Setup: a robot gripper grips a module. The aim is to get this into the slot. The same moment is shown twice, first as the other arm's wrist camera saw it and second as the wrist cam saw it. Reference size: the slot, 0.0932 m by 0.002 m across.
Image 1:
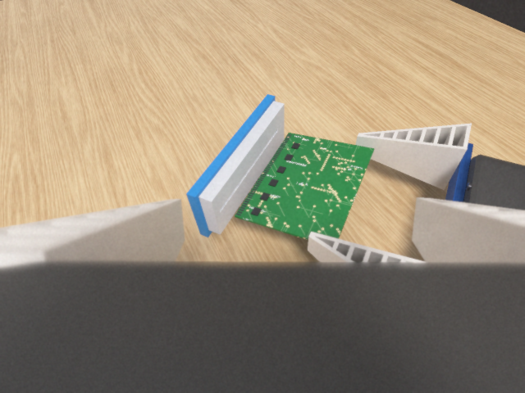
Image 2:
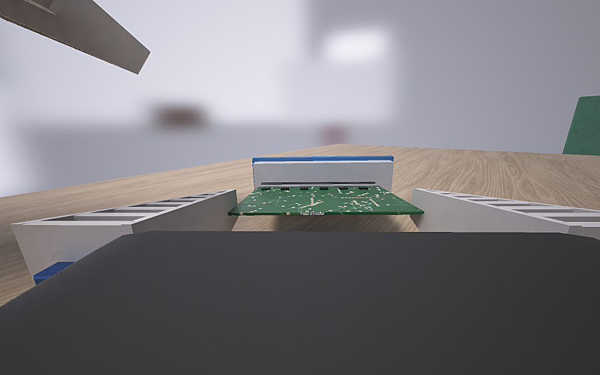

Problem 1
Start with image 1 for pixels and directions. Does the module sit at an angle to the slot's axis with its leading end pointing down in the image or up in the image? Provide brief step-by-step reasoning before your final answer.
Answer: Leading end at [264, 170]
50 mm back along its center line: [328, 186]
If it were straight, that would be at [328, 191]
The difference has a component of 5.2 px up in the image
At about 1.44 px/mm, that's 5.2 / 1.44 = 3.6 mm
Its rear end leans asin(3.6 / 50) = 4° that way, so its leading end points down in the image
=> down
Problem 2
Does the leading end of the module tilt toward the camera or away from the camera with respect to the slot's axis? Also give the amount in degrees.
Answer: away, 4°
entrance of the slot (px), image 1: [251, 166]
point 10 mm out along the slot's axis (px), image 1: [263, 170]
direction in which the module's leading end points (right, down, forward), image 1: [-0.89, -0.25, 0.38]
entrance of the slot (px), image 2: [317, 183]
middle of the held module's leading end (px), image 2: [318, 187]
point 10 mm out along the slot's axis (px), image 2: [318, 186]
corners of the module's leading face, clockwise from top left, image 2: [261, 186], [375, 185], [375, 187], [261, 188]
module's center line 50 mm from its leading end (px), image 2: [322, 203]
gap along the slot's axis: 10.5 mm
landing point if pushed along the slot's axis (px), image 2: [317, 183]
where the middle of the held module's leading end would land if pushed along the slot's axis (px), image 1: [251, 166]
